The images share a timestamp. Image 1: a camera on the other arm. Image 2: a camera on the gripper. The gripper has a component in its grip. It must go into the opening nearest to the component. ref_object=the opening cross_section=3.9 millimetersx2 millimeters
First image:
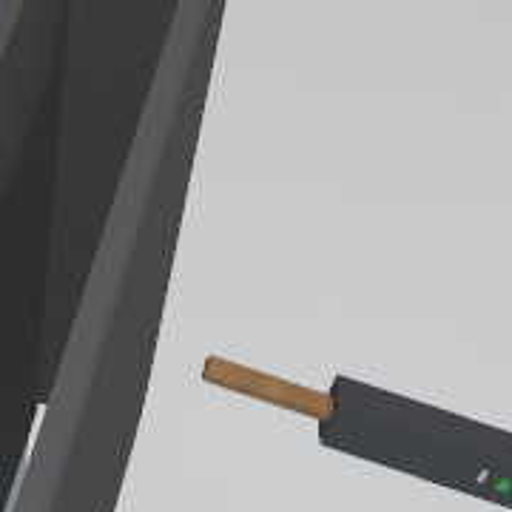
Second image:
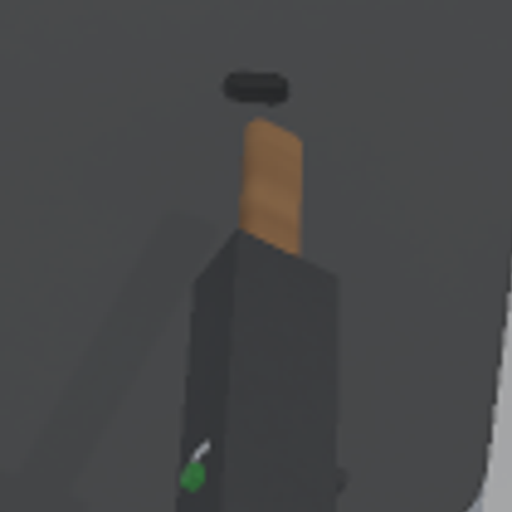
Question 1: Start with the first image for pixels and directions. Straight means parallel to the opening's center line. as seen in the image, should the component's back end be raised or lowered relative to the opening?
it should be raised.
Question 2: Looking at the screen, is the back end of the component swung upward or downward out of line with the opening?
downward
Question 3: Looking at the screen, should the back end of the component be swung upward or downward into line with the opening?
upward
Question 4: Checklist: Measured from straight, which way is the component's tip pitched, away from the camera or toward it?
The tip is pitched 7° toward the camera.
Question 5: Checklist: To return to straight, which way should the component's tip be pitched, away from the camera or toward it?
The tip should be pitched 7° away from the camera.
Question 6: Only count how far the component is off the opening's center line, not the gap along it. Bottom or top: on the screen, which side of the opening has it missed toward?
top
